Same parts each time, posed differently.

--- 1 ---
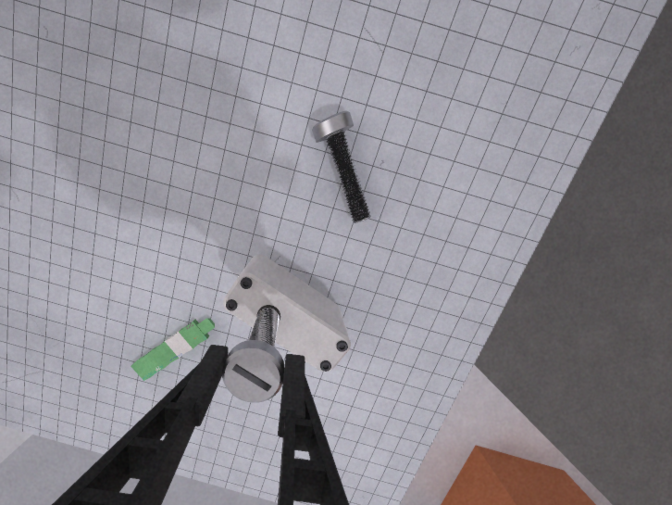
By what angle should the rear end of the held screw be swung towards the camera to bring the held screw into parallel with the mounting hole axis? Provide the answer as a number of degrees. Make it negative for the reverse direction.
0
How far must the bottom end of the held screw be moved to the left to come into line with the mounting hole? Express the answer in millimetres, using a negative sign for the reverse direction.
0.0

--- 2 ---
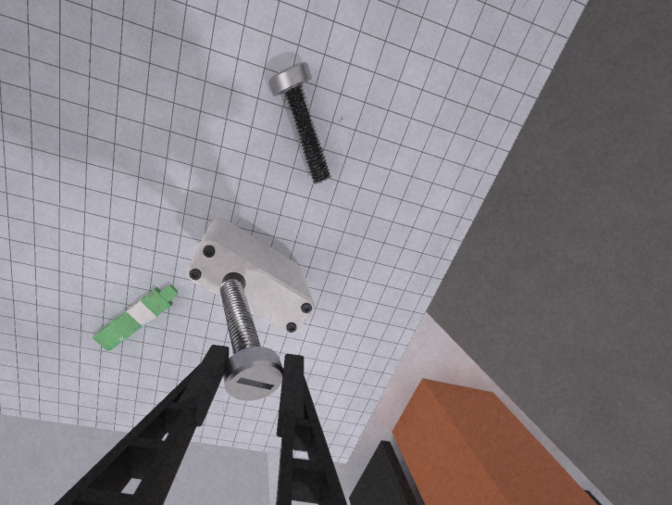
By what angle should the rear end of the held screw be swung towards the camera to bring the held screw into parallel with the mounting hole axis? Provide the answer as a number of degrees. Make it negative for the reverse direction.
+11
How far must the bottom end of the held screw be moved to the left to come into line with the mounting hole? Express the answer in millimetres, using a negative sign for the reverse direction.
-1.1

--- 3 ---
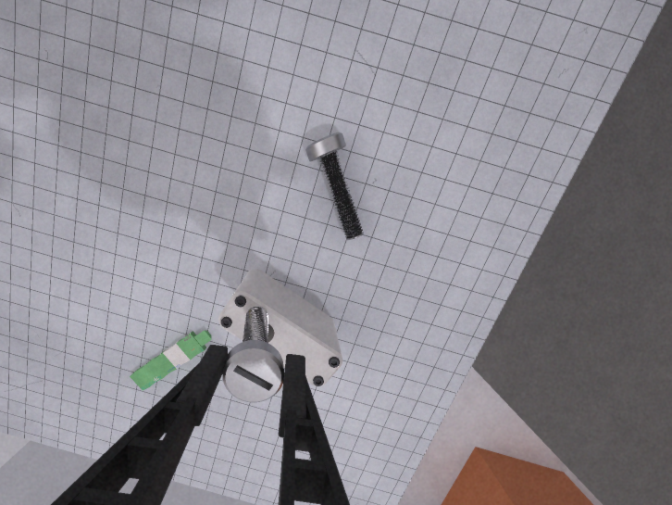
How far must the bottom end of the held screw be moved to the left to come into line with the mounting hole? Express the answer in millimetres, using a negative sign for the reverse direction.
-5.9

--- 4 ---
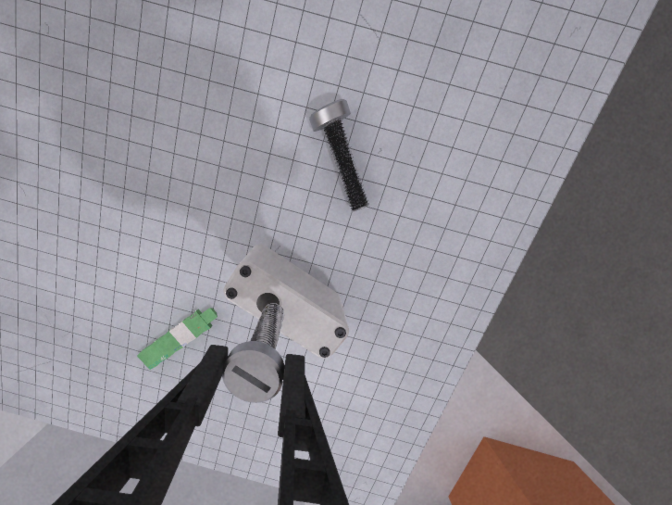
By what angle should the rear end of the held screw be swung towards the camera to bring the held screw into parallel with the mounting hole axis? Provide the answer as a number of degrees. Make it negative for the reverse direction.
+3
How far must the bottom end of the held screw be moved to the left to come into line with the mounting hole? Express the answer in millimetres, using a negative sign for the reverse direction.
+4.5

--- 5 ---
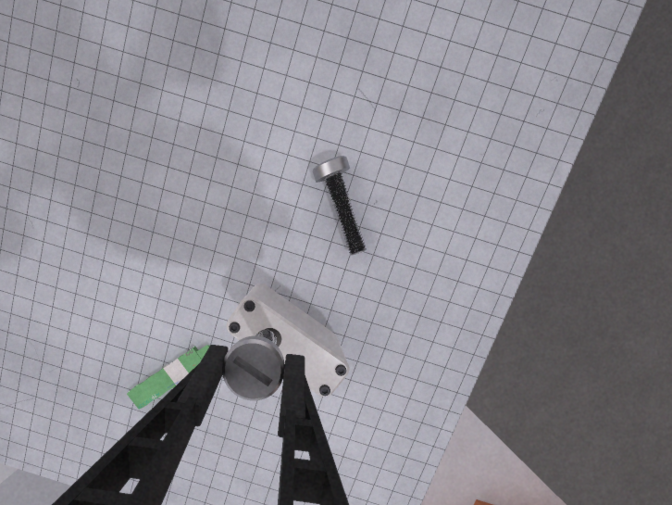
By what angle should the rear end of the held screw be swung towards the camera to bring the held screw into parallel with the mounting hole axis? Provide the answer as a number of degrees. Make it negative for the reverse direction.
-7
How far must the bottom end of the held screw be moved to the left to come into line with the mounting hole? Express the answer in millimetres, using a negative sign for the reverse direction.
-2.2

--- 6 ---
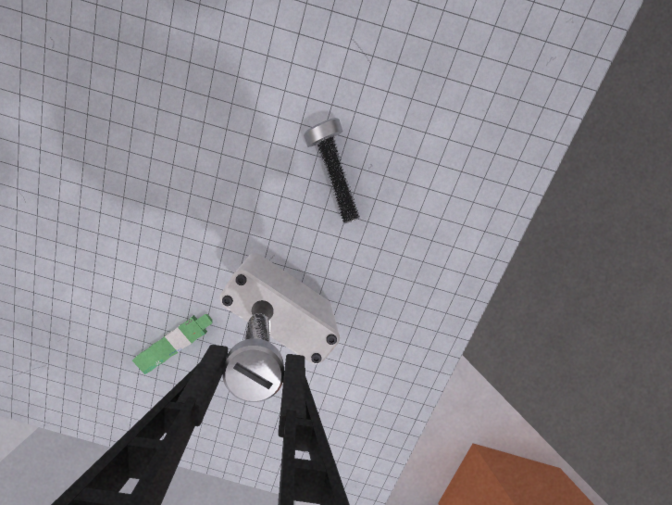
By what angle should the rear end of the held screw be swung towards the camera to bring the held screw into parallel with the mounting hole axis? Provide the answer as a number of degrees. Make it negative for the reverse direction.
-5

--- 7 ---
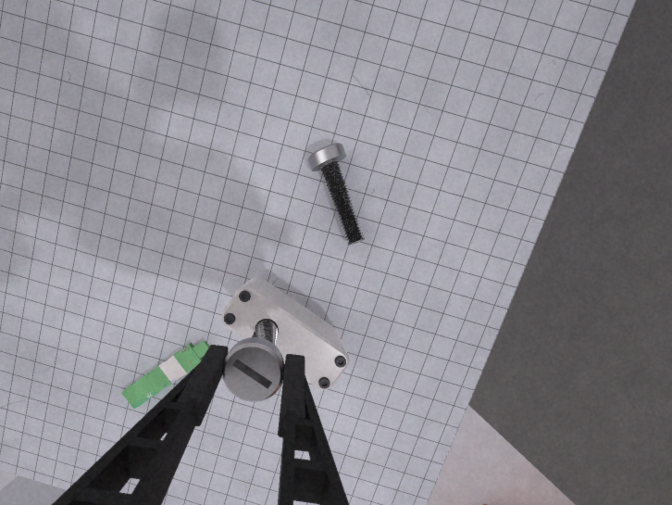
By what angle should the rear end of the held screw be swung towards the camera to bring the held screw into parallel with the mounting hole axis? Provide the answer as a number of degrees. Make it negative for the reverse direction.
0
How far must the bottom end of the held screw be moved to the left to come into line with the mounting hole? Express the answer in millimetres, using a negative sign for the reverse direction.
+0.2

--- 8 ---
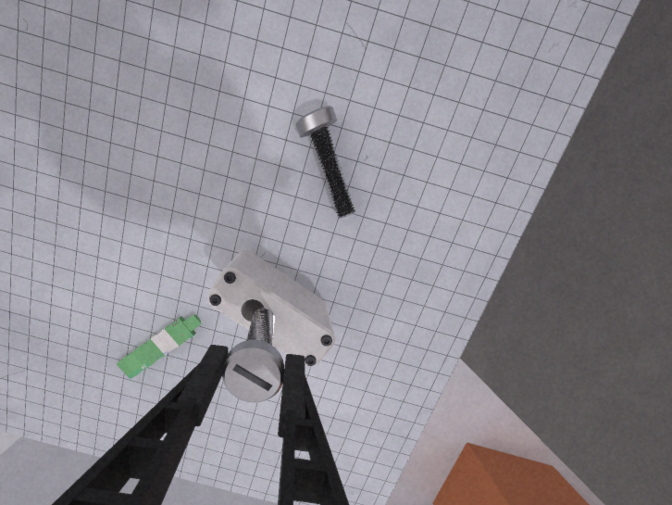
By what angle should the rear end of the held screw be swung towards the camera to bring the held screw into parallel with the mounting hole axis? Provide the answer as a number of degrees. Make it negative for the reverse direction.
-1
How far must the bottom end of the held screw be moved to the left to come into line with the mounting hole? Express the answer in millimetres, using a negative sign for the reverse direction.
+6.6
